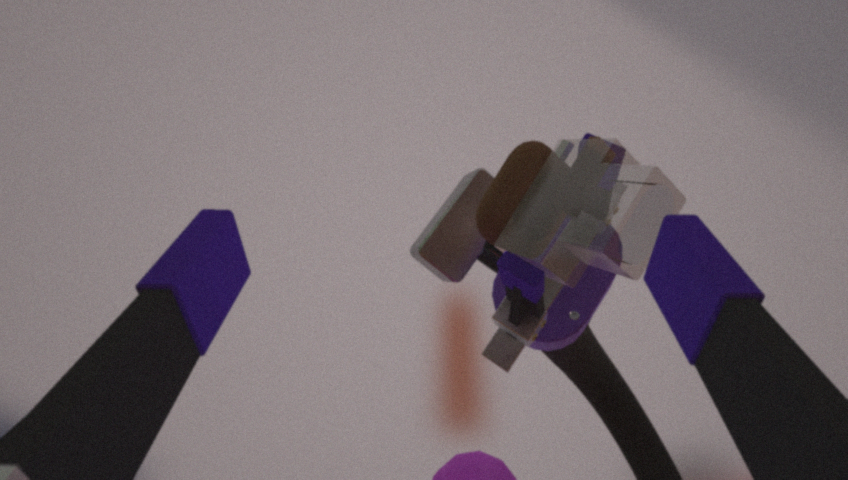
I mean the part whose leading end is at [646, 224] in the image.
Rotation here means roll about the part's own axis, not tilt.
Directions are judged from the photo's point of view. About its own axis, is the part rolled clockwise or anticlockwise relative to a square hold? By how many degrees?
6.8° anticlockwise
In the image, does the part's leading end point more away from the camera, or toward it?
toward
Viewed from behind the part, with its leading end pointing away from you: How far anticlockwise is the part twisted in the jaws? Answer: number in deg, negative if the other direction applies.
-6.8
